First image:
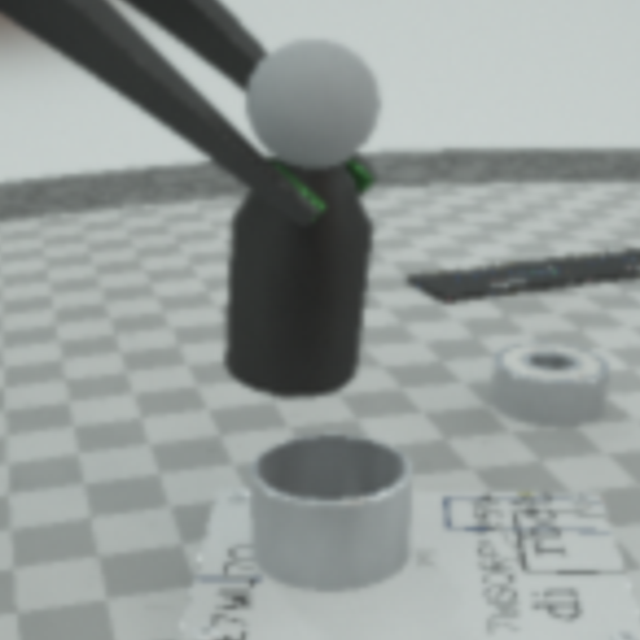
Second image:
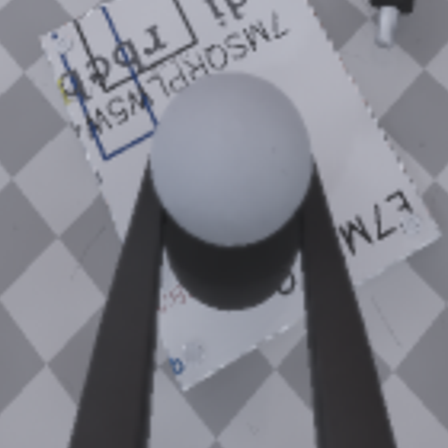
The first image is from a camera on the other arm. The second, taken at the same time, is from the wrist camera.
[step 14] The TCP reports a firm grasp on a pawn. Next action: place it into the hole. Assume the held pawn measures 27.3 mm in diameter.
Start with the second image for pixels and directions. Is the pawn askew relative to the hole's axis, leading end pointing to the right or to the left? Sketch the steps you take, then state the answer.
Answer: Leading end at [231, 234]
50 mm back along its center line: [231, 166]
If it were straight, that would be at [204, 219]
The difference has a component of 26.4 px to the right
At about 6.41 px/mm, that's 26.4 / 6.41 = 4.1 mm
Its back end leans asin(4.1 / 50) = 5° that way, so its leading end points to the left
Answer: left

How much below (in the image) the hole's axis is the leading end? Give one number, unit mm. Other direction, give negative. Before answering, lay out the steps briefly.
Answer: Leading end at [231, 234], hole at [234, 197]
Gap along the axis ≈ 21.4 mm
Pushed straight in, it lands at [239, 239]
Its miss has a component of 41.6 px toward the bottom of the picture
Scale that way ≈ 4.86 px/mm
Offset = 41.6 / 4.86 = 8.6 mm
Answer: 8.6

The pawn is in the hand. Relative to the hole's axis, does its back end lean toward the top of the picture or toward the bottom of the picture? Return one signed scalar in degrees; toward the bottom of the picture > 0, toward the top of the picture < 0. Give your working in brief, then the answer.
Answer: Leading end at [231, 234]
50 mm back along its center line: [231, 166]
If it were straight, that would be at [204, 219]
The difference has a component of 52.9 px toward the top of the picture
At about 7.01 px/mm, that's 52.9 / 7.01 = 7.5 mm
Its back end leans asin(7.5 / 50) = 9° that way, so its leading end points toward the bottom of the picture
Answer: -9
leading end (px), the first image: [290, 365]
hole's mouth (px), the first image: [330, 466]
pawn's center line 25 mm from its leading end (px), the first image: [300, 254]
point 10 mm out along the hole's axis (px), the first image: [330, 422]
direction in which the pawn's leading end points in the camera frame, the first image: [-0.10, 0.75, 0.65]
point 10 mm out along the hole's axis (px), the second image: [231, 193]
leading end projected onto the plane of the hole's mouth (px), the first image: [293, 459]

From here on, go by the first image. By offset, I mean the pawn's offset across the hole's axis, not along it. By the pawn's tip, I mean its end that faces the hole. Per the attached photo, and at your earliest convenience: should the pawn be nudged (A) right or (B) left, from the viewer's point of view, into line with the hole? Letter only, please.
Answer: A

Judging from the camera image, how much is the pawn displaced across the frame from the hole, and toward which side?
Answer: 7.9 mm toward the left
